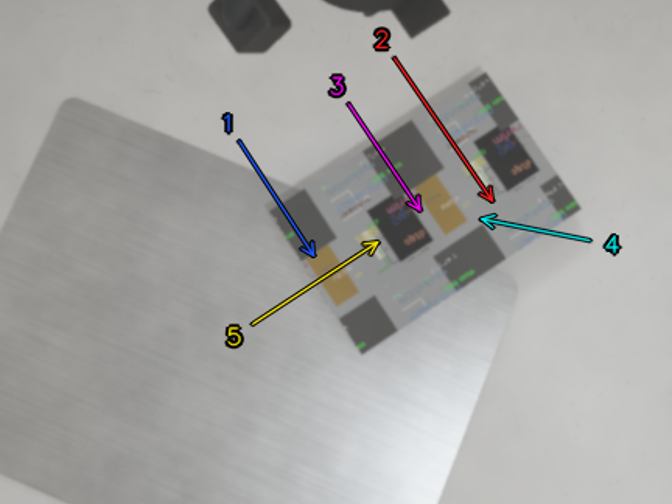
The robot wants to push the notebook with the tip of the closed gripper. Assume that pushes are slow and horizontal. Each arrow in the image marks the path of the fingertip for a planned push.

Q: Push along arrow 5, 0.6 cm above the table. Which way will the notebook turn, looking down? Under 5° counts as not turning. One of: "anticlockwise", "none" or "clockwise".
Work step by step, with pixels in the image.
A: The push goes from [252, 324] to [377, 242].
In the image, it goes mostly right.
The center of mass is at [424, 211].
The push's line passes through the center of mass.
Pushing right, through the center of mass, slides it with almost no turn.
Answer: none
